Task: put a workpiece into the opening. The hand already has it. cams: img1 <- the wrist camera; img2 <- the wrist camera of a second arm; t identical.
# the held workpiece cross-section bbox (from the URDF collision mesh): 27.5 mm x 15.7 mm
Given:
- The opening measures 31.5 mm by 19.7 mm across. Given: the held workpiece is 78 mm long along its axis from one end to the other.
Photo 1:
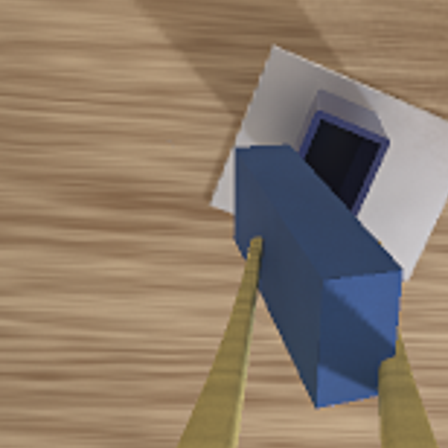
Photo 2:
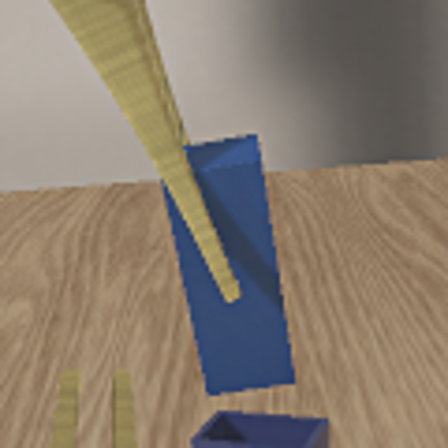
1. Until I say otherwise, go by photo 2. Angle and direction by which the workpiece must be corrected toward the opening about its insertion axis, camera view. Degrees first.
20.7° clockwise
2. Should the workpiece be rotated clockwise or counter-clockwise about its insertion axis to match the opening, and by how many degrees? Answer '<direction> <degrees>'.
clockwise 20.7
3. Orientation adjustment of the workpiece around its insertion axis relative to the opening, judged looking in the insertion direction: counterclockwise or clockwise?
clockwise
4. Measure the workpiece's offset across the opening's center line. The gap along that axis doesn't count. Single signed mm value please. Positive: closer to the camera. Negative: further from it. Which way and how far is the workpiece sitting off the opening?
-20.0
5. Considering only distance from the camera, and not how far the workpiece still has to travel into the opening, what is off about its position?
It is too far from the camera
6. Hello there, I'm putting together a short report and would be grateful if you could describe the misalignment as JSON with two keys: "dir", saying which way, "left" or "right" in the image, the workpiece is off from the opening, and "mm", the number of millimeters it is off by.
{"dir": "left", "mm": 2.1}
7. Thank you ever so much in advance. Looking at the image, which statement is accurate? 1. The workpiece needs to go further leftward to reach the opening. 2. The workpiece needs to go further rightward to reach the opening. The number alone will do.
2
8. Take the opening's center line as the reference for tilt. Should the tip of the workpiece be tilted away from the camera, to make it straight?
No
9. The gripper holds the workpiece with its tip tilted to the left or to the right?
The tip is tilted to the right.
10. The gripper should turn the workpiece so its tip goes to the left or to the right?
So the tip goes to the left.
